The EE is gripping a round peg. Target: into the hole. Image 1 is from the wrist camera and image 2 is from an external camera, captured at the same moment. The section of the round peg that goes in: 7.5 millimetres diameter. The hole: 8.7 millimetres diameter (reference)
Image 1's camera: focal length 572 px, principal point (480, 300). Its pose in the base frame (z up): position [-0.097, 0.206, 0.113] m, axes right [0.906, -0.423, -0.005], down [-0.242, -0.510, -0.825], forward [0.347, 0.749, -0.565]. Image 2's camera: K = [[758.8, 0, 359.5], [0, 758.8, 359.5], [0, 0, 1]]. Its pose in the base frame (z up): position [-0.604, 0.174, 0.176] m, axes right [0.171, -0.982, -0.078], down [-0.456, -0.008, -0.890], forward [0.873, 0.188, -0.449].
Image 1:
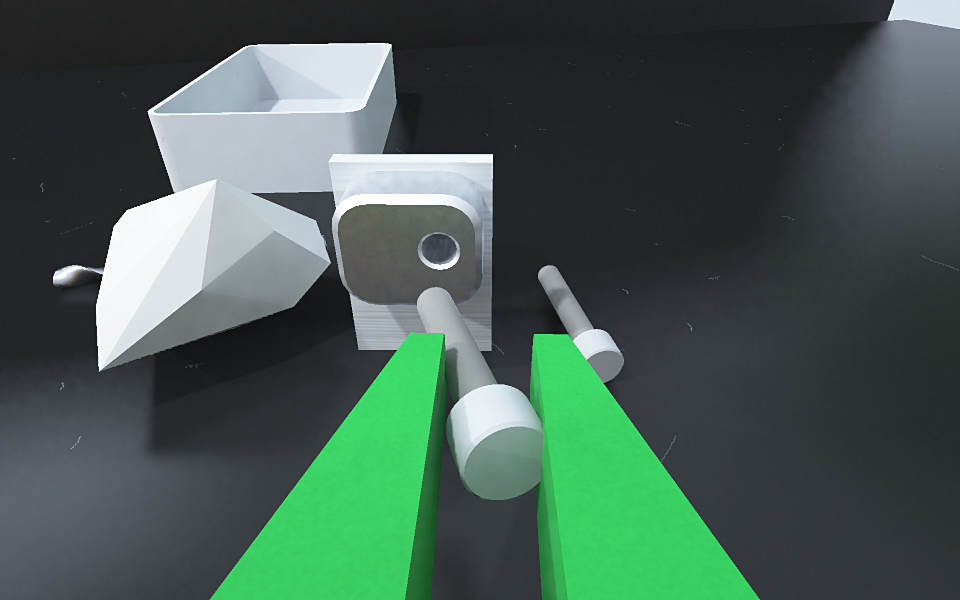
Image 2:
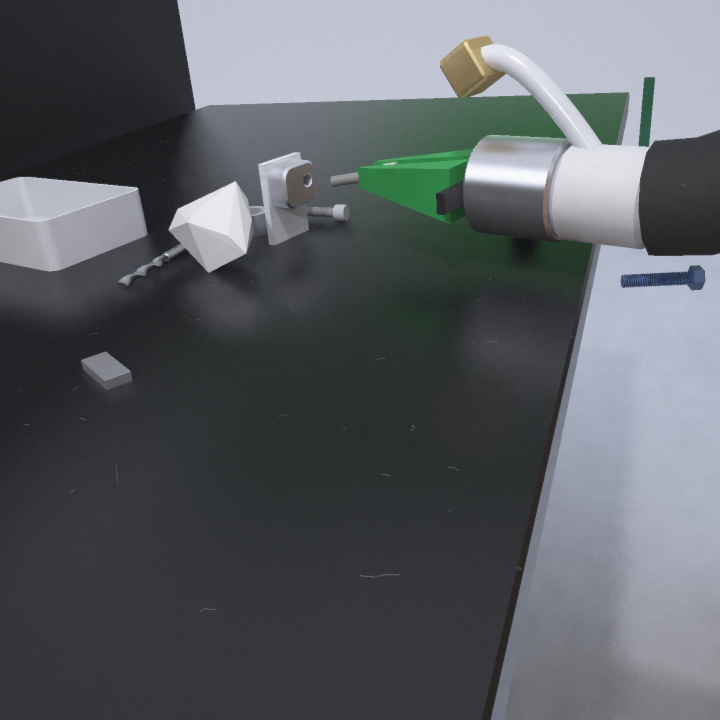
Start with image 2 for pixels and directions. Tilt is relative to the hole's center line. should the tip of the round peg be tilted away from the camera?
yes

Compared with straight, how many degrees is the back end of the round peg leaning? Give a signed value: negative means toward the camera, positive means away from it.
+14°

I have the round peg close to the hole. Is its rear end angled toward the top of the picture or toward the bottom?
Top

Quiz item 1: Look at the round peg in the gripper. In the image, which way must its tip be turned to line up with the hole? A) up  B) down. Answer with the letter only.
A

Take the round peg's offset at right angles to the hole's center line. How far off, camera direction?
0.7 mm too far from the camera.

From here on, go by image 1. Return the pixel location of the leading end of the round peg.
(434, 303)

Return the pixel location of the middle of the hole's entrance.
(438, 251)

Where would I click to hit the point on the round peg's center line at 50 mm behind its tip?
(507, 461)

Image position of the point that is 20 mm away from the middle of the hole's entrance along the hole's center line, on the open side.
(431, 297)

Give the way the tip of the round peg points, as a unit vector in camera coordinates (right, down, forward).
[-0.26, -0.42, 0.87]

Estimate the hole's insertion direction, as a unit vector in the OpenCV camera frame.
[0.02, -0.56, 0.83]

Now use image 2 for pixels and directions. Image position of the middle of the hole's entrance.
(307, 180)

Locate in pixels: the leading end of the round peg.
(332, 181)

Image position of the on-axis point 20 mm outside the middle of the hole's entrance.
(328, 182)

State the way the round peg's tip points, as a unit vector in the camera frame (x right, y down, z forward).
[-0.92, 0.05, 0.39]

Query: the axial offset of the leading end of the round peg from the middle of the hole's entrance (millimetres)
23.0 mm

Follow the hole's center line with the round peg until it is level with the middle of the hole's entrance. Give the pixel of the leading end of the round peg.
(308, 179)

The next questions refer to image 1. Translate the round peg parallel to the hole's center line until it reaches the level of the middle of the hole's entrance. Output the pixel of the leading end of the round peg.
(442, 249)

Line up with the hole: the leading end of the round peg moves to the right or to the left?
left

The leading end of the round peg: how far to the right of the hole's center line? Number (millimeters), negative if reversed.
0.8

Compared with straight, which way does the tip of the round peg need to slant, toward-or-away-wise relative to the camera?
Toward the camera

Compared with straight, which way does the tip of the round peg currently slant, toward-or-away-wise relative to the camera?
Away from the camera
